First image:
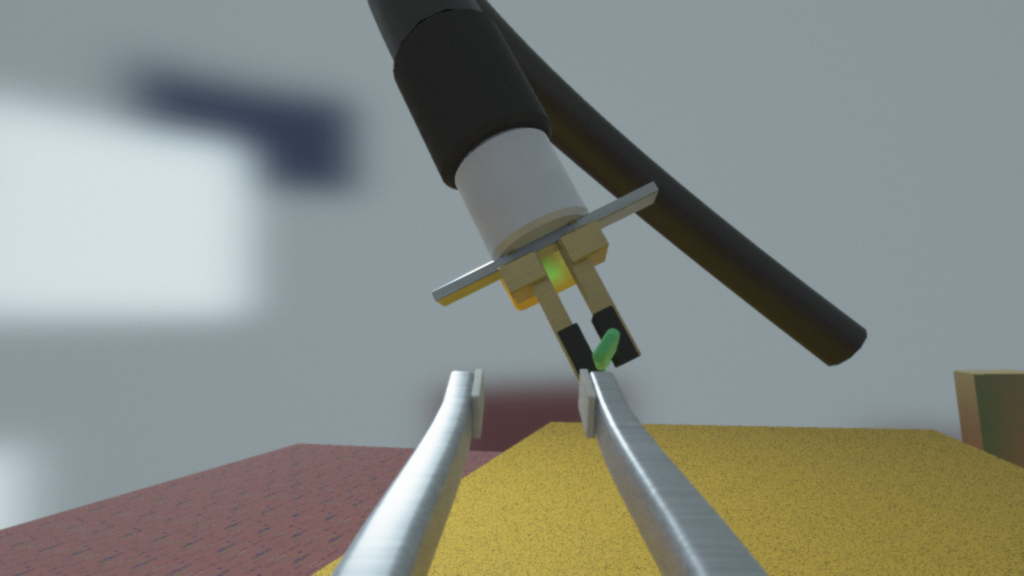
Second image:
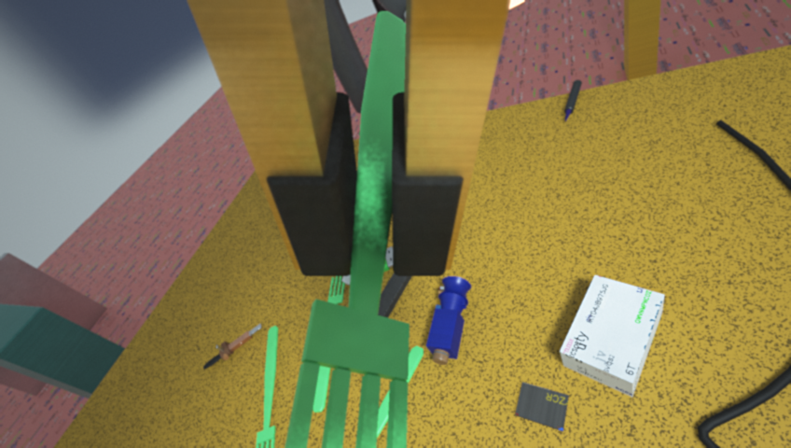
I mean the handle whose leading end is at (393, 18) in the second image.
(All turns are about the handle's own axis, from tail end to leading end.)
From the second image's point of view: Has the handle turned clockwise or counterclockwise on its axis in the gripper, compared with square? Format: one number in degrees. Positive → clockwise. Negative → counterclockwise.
30
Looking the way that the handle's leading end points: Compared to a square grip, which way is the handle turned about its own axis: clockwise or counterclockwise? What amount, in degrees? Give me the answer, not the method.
clockwise, 30°
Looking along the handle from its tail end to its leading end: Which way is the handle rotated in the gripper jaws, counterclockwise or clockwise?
clockwise
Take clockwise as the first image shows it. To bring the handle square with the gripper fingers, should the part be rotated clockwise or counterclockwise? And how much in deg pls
clockwise, 30°
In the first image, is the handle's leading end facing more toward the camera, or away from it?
toward
